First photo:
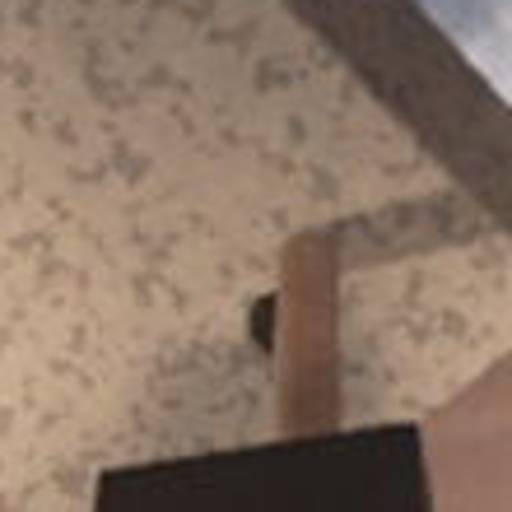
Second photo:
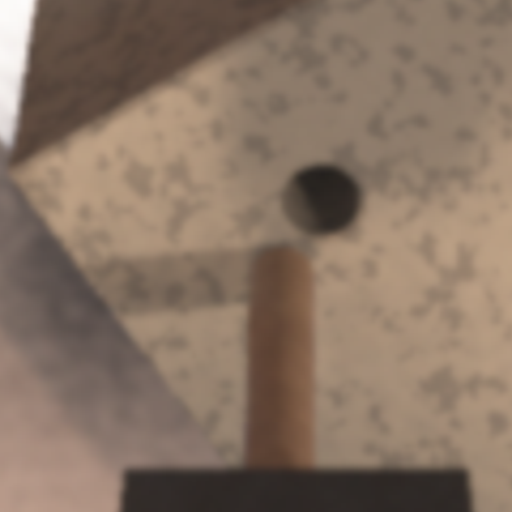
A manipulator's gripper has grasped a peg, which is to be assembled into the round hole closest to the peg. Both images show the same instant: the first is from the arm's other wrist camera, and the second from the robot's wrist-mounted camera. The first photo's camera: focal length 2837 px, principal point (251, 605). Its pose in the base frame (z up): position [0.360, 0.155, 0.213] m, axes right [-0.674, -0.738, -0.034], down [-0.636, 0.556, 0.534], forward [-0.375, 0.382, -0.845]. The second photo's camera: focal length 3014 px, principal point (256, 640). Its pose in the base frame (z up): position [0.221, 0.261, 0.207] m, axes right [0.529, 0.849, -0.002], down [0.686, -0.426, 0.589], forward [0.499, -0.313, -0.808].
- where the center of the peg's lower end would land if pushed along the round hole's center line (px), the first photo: (307, 256)
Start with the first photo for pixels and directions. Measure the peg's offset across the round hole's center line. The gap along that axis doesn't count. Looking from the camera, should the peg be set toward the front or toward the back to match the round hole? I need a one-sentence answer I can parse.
It should be set toward the back.
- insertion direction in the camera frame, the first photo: [0.03, -0.53, 0.84]
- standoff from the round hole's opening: 0.2 mm
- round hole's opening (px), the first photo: (285, 325)
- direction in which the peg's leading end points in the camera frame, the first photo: [0.02, -0.56, 0.83]
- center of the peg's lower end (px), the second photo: (282, 273)
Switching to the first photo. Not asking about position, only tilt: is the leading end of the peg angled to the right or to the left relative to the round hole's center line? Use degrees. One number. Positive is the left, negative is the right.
1.2
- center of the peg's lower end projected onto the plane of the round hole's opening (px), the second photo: (282, 271)
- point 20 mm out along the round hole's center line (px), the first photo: (277, 470)
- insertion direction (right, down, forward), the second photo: [0.00, -0.59, 0.81]
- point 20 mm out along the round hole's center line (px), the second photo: (326, 369)
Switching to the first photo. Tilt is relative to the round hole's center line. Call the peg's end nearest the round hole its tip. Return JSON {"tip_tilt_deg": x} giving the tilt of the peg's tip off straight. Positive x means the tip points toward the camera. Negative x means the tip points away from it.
{"tip_tilt_deg": 1.8}
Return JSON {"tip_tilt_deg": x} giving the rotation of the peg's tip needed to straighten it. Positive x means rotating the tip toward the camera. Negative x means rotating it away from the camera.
{"tip_tilt_deg": -1.8}
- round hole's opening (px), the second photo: (321, 203)
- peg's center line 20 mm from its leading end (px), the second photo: (279, 432)
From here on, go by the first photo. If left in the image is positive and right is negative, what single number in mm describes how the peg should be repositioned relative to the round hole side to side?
+1.3 mm
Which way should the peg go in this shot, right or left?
It should go left.
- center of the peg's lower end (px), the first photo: (307, 257)
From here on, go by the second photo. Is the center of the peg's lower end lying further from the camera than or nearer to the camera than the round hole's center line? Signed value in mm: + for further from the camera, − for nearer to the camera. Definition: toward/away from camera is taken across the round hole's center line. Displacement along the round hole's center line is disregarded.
4.8
